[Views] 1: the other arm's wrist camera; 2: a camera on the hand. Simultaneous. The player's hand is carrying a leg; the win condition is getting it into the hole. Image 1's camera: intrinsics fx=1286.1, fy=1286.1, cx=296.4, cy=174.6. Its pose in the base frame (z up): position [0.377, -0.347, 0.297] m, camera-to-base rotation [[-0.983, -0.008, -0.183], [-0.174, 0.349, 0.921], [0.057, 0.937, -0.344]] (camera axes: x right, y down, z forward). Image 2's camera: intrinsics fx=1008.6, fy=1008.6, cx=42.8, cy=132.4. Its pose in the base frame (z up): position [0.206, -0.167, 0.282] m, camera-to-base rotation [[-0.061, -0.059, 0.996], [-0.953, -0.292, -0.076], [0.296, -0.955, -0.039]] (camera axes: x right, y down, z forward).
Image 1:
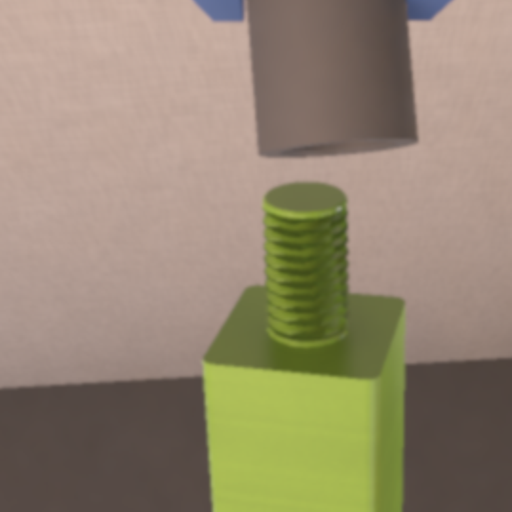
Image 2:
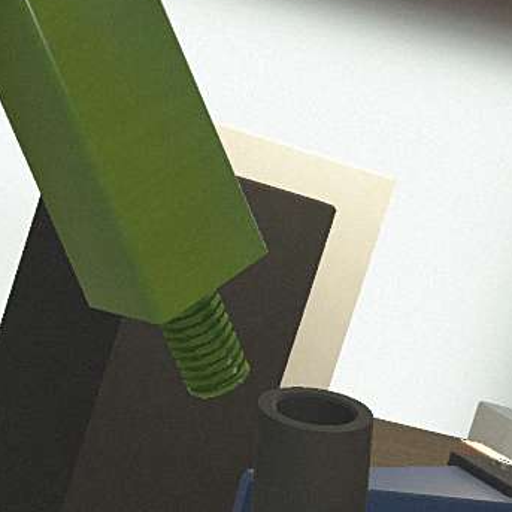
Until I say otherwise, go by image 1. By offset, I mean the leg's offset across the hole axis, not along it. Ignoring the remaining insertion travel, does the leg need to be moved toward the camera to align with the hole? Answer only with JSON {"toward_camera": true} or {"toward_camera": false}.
{"toward_camera": true}
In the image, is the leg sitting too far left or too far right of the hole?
Left
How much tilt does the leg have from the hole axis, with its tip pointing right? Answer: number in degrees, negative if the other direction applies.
3
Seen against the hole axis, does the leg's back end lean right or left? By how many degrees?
left, 3°
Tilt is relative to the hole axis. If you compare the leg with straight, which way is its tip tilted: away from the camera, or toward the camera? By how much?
Toward the camera, 25 degrees
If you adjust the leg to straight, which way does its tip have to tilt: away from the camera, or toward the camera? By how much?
Away from the camera, 25 degrees
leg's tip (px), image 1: (304, 196)
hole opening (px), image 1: (338, 148)
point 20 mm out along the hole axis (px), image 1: (354, 345)
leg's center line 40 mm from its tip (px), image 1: (312, 494)
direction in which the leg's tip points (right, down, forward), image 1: [-0.02, -0.93, -0.37]
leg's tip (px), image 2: (219, 379)
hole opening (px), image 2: (314, 408)
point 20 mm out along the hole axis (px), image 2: (324, 275)
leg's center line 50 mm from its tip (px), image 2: (85, 68)
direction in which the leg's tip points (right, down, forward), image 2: [0.40, 0.90, 0.18]
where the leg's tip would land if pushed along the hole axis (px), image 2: (217, 404)
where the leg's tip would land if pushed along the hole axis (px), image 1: (302, 162)
